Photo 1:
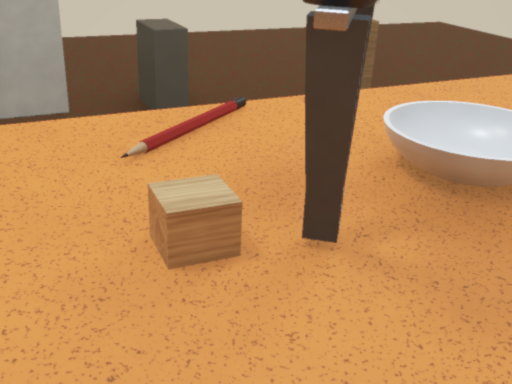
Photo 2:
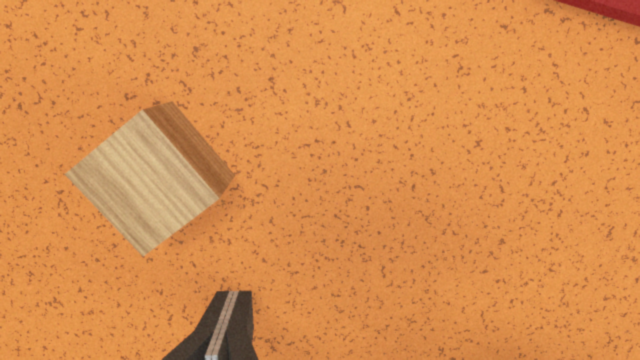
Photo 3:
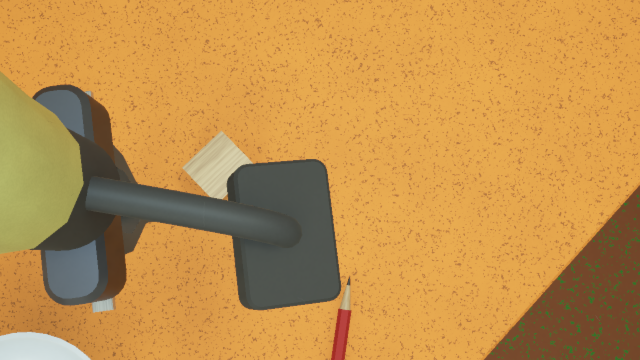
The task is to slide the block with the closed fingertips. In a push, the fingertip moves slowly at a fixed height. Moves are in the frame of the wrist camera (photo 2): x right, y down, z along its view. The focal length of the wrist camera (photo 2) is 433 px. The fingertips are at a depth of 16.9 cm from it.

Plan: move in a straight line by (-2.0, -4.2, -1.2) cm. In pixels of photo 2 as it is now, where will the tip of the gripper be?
(173, 202)

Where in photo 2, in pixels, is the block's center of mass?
(158, 175)

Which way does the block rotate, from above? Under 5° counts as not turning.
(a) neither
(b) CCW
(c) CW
c
